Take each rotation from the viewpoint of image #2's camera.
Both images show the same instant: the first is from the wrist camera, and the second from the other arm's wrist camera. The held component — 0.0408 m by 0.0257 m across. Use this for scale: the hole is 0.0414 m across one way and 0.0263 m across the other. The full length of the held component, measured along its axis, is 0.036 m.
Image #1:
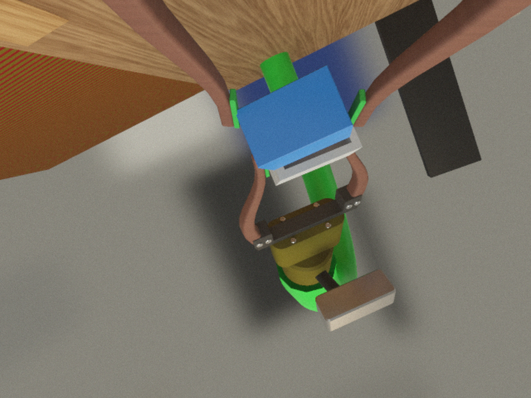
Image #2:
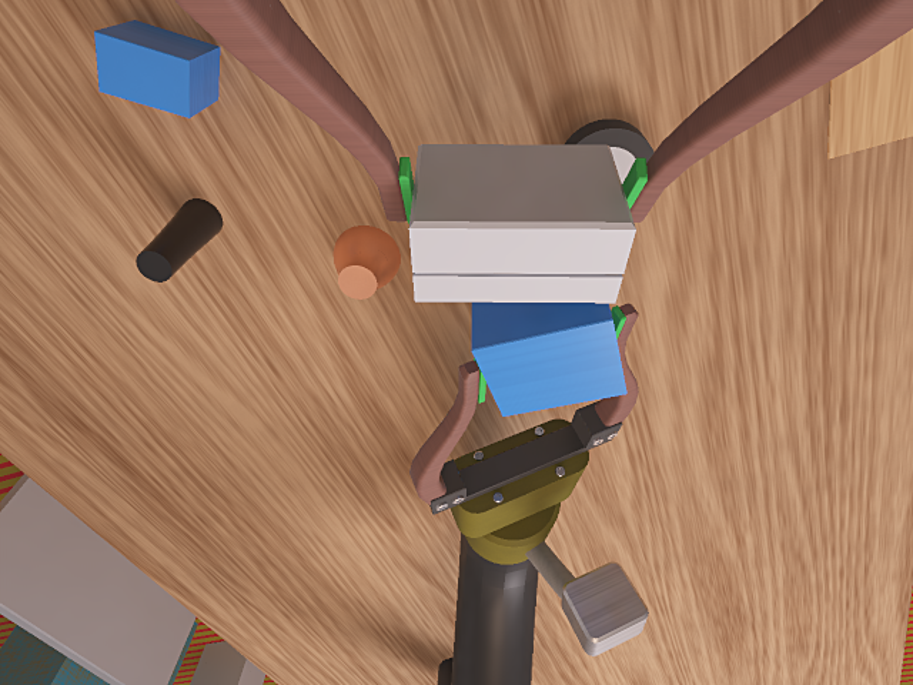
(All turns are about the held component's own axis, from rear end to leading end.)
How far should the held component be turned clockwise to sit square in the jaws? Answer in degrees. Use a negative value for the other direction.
-23
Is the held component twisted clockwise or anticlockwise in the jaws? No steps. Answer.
clockwise
